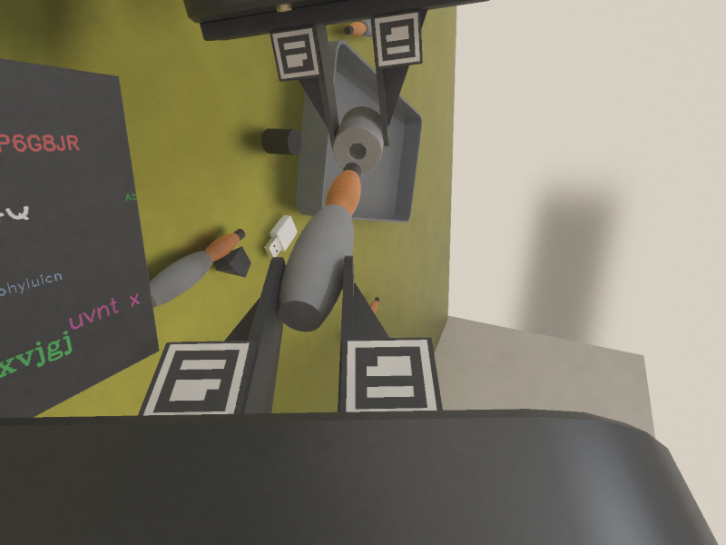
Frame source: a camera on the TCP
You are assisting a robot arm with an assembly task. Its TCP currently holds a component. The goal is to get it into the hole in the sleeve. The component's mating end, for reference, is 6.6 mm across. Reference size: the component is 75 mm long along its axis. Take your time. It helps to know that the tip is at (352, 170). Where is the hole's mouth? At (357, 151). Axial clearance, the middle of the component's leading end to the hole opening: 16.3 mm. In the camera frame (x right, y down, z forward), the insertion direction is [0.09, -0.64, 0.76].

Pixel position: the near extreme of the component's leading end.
(354, 162)

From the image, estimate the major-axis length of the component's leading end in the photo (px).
18 px

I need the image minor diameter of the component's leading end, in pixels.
16 px

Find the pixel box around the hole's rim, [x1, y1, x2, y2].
[348, 143, 365, 159]

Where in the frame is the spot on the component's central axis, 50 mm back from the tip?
(323, 251)

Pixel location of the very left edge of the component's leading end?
(344, 167)

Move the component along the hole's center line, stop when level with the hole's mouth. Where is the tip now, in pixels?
(357, 151)

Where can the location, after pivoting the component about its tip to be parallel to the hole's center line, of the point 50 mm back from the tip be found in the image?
(332, 252)

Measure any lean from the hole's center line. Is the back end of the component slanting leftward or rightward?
It slants leftward.

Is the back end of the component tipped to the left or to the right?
left

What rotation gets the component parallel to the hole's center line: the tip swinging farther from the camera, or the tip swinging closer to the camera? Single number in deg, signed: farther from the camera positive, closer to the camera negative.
1

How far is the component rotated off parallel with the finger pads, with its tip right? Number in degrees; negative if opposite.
9
